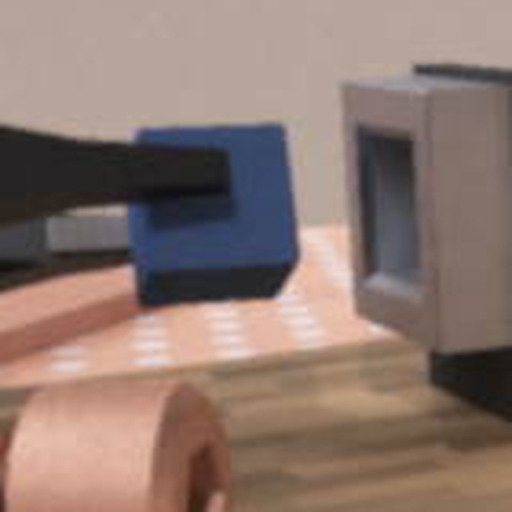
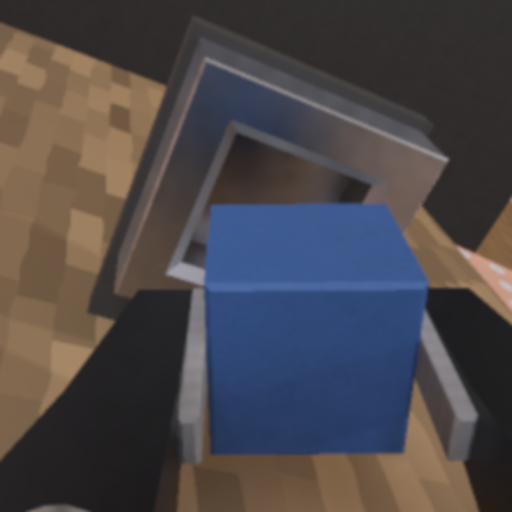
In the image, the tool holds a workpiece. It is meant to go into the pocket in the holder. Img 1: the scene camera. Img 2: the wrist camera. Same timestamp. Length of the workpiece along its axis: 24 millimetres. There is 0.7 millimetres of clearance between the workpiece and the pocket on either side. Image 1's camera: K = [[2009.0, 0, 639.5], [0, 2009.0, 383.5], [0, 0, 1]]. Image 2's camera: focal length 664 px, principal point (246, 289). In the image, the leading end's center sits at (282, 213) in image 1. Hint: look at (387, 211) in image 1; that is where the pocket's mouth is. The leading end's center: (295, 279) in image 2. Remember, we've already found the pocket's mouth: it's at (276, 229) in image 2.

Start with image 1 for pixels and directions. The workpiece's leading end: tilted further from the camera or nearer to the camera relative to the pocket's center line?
nearer

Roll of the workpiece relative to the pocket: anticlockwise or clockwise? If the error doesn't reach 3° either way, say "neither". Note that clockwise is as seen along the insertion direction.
anticlockwise

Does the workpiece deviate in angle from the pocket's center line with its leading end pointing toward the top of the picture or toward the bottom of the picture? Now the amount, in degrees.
down, 2°

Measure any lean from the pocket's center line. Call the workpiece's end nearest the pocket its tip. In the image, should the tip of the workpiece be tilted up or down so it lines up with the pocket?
up

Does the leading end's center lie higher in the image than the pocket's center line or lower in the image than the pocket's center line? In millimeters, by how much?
higher, 1.1 mm

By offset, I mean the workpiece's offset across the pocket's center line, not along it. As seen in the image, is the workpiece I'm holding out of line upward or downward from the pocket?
upward
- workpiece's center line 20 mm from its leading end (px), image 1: (160, 219)
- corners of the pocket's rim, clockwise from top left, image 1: (359, 133), (409, 143), (417, 292), (367, 273)
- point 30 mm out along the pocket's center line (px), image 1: (215, 225)
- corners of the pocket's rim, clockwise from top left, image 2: (237, 136), (375, 189), (309, 308), (180, 267)
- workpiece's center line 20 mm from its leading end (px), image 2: (308, 358)
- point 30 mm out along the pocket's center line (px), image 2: (309, 332)
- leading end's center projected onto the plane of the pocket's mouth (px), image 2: (277, 223)
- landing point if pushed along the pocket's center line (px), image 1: (386, 204)

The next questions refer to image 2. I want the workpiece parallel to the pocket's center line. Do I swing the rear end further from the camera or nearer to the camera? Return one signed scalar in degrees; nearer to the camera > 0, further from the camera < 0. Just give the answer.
-5

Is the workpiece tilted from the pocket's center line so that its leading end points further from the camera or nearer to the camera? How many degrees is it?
further, 5°
